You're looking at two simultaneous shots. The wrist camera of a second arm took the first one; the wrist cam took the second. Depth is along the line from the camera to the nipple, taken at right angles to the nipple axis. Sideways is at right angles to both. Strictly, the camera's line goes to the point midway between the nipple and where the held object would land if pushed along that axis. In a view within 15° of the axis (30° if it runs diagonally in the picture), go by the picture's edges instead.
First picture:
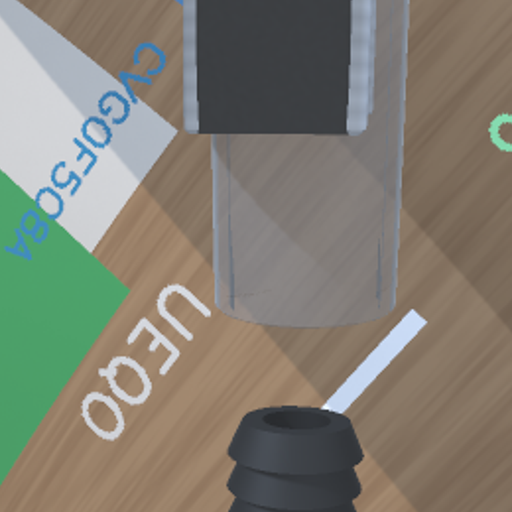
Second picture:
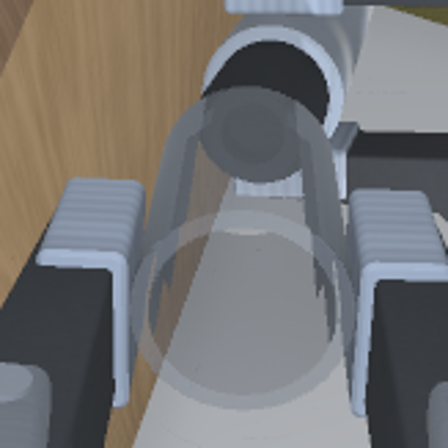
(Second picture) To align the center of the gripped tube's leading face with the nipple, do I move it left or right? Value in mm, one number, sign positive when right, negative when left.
-1.5
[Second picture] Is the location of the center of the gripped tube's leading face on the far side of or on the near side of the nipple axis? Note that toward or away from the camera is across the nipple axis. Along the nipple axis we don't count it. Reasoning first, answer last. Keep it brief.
The second picture: leading end at (247, 168), nipple at (252, 133)
The first picture: leading end at (305, 302), nipple at (296, 419)
Let g be the gap along the axis, d the offset away from the second picture's camera, and s the offset to the right in the second picture
s ≈ 1.5 mm
In the second picture it looks 4.1 mm out along the axis: 0.35 g + 0.94 d - 0.01 s = 4.1
In the first picture it looks 14.1 mm out along the axis: 0.96 g + 0.12 d - 0.24 s = 14.1
Solving: g = 15.2 mm, d = -1.3 mm
Final answer: Near side
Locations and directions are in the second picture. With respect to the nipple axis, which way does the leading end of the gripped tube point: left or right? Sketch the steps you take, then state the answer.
Leading end at (247, 168)
30 mm back along its center line: (243, 278)
If it were straight, that would be at (198, 270)
The difference has a component of 43.9 px right
At about 10.03 px/mm, that's 43.9 / 10.03 = 4.4 mm
Its rear end leans asin(4.4 / 30) = 8° that way, so its leading end points left
Final answer: Left
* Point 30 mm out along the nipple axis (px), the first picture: (307, 178)
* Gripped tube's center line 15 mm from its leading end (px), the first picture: (306, 177)
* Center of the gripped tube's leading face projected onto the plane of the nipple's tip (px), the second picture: (266, 131)
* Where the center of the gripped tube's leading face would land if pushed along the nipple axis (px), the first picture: (299, 423)
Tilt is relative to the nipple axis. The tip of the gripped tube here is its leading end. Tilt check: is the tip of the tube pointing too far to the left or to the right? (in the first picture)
right
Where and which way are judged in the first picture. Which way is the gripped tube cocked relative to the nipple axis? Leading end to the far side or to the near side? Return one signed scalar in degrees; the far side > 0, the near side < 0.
9
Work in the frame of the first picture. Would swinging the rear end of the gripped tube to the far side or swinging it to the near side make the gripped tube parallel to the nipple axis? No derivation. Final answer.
Far side
